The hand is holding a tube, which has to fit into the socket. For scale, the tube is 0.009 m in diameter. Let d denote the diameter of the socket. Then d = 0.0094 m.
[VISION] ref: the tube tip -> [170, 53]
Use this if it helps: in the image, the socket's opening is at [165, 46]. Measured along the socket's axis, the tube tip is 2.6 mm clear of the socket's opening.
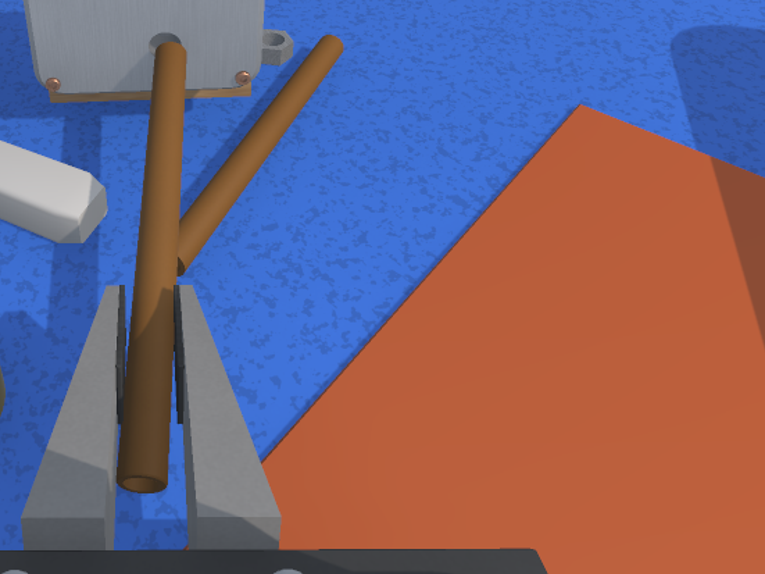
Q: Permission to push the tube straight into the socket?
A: Not yet. Swing the tube's tail end 4 degrees right and 7 degrees closer to the camera, pivoting on its tip. Move the tube 1.5 mm left and 1.0 mm closer to the camera. Then guide it straight in.
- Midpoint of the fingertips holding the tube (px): [149, 311]
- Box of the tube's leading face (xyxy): [155, 41, 186, 65]
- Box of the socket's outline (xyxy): [148, 32, 181, 59]
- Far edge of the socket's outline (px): [165, 60]
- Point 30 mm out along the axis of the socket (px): [167, 111]
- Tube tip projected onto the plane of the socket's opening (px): [170, 48]
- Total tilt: 9 degrees
